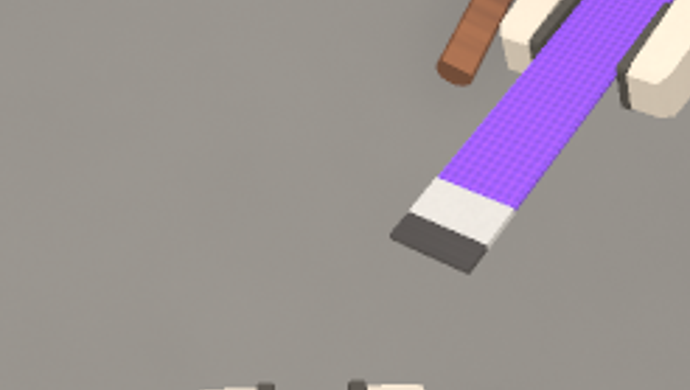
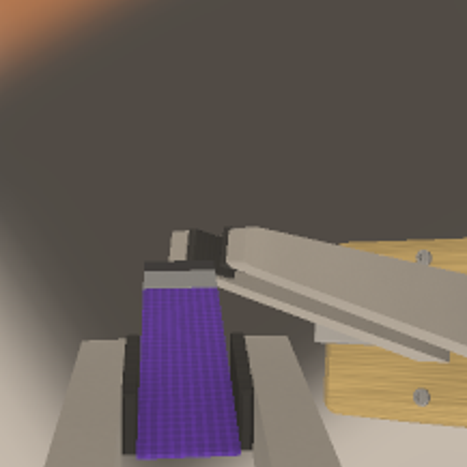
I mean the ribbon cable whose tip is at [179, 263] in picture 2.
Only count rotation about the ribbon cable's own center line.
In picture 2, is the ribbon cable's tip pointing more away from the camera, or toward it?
away
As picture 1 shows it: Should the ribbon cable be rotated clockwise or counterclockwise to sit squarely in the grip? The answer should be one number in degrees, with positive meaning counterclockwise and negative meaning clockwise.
0
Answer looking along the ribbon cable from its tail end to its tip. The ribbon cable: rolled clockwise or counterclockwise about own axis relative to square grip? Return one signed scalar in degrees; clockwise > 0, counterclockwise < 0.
0
